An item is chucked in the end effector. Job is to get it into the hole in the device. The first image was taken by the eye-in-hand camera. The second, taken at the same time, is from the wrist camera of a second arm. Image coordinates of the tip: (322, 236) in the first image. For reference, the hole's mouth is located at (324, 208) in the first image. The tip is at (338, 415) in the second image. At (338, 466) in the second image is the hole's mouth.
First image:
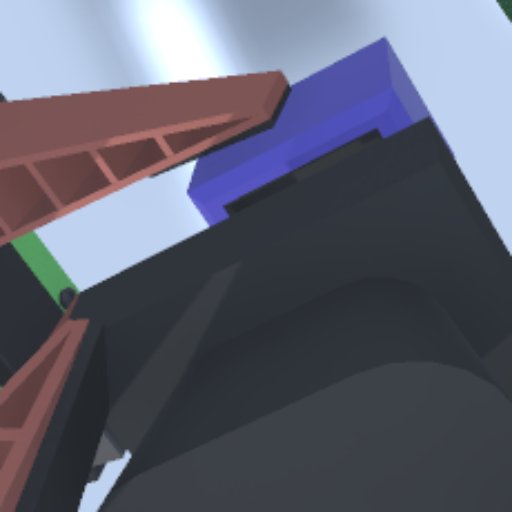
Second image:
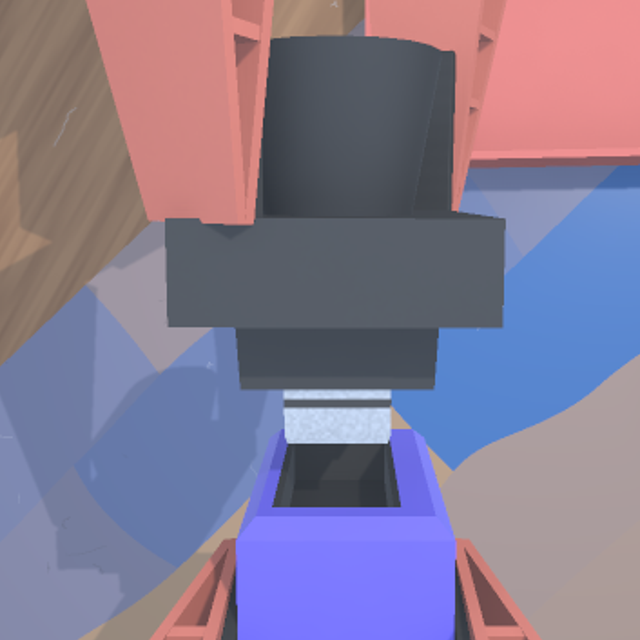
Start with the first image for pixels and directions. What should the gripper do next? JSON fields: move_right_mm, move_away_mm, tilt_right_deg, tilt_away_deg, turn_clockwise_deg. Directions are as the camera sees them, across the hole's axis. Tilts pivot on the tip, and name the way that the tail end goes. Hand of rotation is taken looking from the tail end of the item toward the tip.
{"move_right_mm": 0.1, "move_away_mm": -0.2, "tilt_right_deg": 0, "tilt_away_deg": 0, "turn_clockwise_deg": 0}
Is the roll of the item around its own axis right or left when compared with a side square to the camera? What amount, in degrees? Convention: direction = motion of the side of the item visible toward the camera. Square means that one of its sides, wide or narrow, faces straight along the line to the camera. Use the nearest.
32° left
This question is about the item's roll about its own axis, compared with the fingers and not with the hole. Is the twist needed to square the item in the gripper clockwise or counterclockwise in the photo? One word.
clockwise
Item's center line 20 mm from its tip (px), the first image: (319, 322)
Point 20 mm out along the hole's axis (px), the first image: (321, 284)
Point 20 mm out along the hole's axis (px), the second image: (338, 334)
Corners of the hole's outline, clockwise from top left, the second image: (294, 436), (384, 436), (394, 504), (278, 504)
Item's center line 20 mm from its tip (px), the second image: (338, 281)
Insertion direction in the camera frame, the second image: [0.00, 0.99, 0.11]
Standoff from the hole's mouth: 7.9 mm
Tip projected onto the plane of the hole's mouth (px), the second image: (339, 466)
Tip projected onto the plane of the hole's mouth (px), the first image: (323, 209)
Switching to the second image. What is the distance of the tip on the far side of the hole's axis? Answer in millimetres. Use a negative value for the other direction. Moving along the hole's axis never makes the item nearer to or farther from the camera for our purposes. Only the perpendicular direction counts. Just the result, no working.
-0.2
